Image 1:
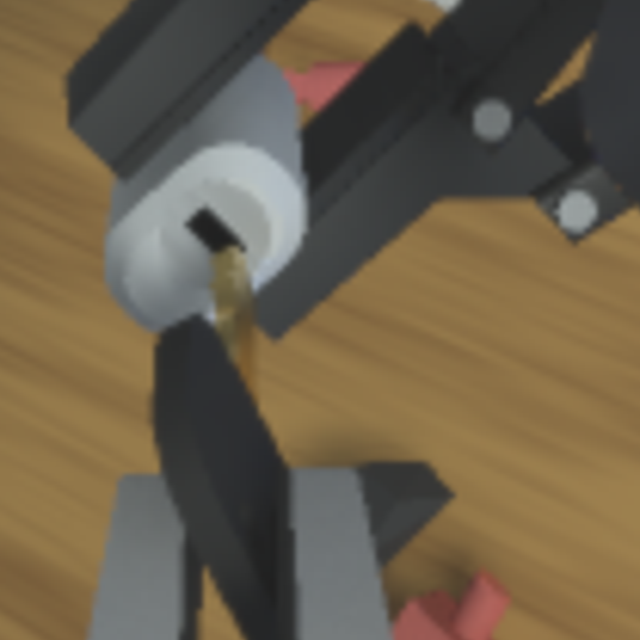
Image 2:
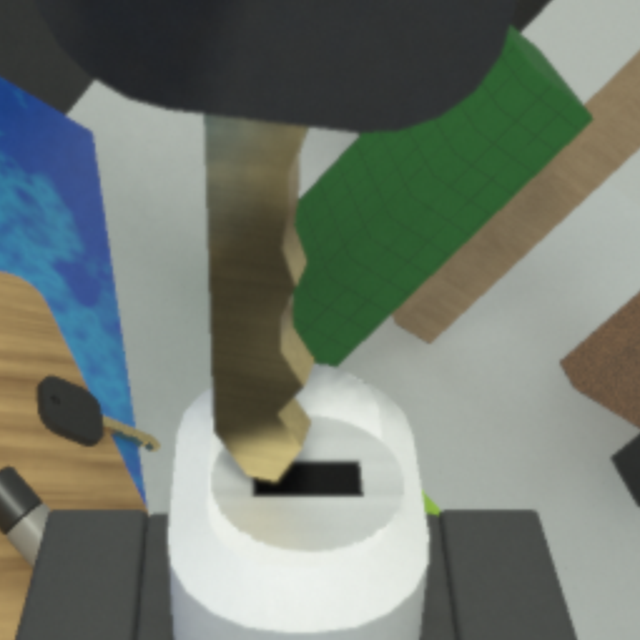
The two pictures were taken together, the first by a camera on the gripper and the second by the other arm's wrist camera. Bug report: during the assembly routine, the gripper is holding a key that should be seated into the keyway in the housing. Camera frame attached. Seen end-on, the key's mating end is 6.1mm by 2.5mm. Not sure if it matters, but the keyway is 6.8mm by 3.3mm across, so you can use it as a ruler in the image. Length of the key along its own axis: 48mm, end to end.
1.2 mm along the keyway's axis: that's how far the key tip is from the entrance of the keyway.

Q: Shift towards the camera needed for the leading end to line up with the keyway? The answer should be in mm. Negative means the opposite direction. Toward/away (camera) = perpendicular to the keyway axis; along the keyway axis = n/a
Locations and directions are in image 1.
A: +1.9
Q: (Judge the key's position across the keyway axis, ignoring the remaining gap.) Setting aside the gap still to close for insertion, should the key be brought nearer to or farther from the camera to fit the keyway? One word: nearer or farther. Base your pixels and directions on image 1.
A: nearer
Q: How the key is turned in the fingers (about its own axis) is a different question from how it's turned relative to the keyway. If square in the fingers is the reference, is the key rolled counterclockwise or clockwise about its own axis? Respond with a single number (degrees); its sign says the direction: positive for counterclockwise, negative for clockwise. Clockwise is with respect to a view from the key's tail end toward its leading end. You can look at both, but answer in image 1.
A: +26
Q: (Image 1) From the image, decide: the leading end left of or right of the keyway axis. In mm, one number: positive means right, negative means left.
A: +1.6
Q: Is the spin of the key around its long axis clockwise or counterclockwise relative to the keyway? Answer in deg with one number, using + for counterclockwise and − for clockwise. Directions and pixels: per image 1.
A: -15
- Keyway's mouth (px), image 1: (216, 235)
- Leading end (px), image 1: (230, 258)
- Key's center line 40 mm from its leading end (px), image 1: (231, 507)
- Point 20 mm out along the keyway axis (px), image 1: (214, 343)
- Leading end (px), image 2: (267, 464)
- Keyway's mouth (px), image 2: (307, 479)
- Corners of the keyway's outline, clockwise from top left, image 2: (252, 460), (360, 460), (363, 498), (252, 498)
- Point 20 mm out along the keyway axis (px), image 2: (314, 202)
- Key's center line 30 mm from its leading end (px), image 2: (268, 2)
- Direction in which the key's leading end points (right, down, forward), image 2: [0.00, 0.85, 0.53]
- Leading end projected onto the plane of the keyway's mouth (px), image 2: (267, 478)
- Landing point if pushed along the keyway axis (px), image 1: (230, 252)
